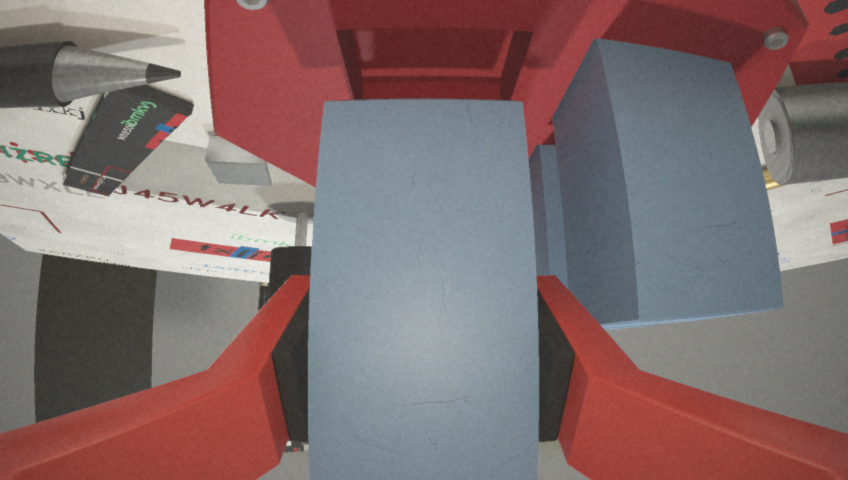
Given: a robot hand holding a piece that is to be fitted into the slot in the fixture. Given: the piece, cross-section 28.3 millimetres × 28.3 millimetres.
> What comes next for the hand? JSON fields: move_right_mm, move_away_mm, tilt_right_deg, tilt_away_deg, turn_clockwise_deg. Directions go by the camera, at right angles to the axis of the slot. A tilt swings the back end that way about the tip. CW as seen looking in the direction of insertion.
{"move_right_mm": 1.8, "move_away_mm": -1.0, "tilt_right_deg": 0, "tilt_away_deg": 0, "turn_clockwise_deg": 0}
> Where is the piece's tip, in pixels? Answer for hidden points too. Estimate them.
(423, 141)
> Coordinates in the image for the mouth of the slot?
(433, 81)
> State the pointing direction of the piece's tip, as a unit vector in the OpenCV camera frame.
[0.00, -0.97, 0.23]
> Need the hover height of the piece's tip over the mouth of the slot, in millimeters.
11.6 mm
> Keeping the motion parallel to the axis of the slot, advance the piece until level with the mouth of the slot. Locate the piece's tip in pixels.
(423, 84)
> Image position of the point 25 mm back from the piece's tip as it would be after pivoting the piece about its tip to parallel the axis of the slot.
(423, 288)
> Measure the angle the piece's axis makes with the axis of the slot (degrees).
0 degrees
